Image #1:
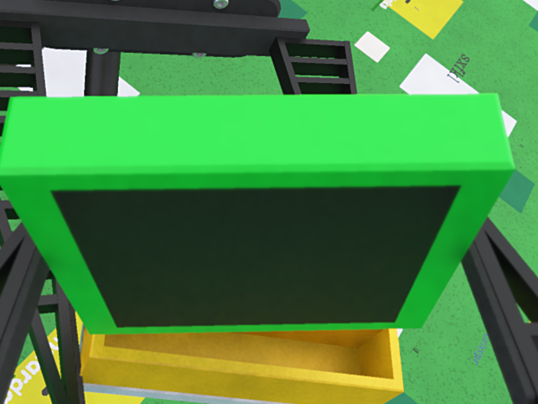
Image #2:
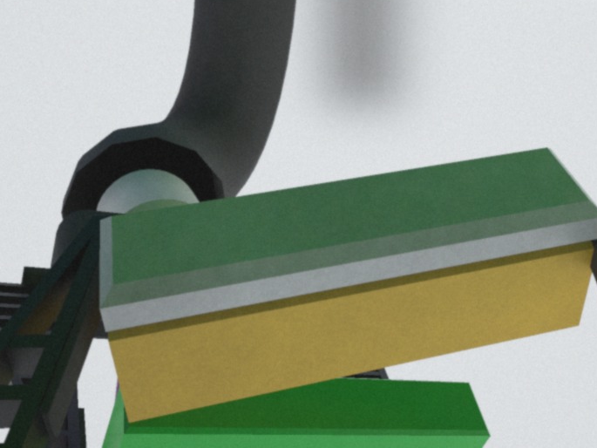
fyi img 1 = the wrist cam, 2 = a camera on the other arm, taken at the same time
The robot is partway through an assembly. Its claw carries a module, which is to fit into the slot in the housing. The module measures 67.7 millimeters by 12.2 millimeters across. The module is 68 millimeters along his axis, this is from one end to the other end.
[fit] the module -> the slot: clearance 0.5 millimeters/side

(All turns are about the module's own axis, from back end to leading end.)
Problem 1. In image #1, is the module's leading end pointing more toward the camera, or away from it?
away
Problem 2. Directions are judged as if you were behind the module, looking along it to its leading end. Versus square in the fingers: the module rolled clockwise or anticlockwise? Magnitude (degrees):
0 degrees
